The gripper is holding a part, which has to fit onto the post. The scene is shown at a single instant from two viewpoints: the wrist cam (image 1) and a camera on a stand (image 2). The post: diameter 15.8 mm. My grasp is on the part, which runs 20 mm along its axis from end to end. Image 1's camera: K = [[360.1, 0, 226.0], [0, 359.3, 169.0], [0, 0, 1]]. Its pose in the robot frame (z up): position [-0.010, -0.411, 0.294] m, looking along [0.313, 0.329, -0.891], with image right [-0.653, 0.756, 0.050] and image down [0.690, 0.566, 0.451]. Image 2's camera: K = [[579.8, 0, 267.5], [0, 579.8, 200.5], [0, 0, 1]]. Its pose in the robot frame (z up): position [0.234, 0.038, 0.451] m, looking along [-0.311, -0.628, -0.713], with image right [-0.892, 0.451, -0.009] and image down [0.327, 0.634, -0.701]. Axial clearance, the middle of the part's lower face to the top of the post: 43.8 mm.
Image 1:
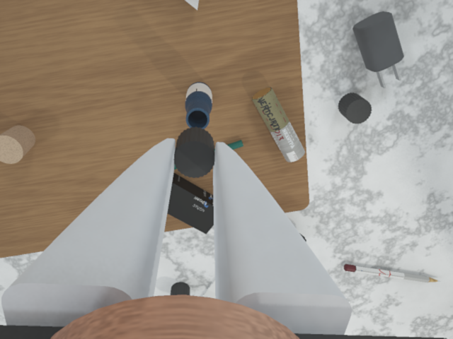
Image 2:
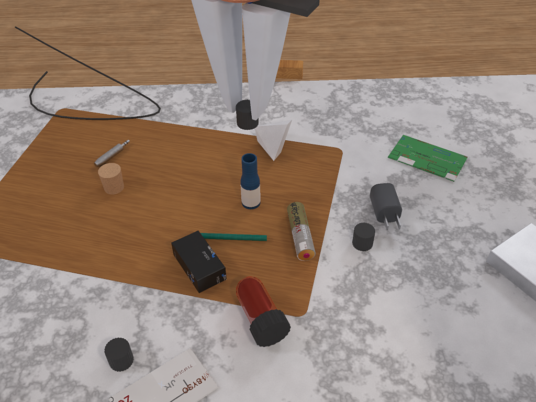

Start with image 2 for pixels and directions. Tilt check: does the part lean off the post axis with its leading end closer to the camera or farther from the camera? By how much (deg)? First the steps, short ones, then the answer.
If it were straight, the part would be seen about 52° from end-on
It's seen about 52° from end-on
Its back end leans 52 - 52 = 0°
So: 0°
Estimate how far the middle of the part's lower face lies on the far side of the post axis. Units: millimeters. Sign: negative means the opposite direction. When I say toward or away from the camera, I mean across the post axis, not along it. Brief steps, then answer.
Image 2: leading end at (247, 123), post at (249, 158)
Image 1: leading end at (195, 144), post at (197, 119)
Let g be the gap along the axis, d the offset away from image 2's camera, and s the offset to the right in image 2
s ≈ 0.0 mm
In image 2 it looks 33.3 mm out along the axis: 0.75 g + 0.66 d = 33.3
In image 1 it looks 13.8 mm out along the axis: 0.33 g - 0.81 d - 0.49 s = 13.8
Solving: g = 43.7 mm, d = 0.8 mm
So: 0.8
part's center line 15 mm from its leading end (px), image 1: (194, 155)
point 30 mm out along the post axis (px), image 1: (196, 136)
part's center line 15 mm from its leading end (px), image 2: (247, 110)
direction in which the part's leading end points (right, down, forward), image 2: [0.01, 0.70, 0.71]
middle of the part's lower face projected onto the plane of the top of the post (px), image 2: (249, 157)
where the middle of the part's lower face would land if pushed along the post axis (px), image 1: (197, 119)
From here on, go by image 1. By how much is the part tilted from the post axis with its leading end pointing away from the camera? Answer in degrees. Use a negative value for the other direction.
0
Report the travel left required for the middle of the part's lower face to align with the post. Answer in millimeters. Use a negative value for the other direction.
-0.3
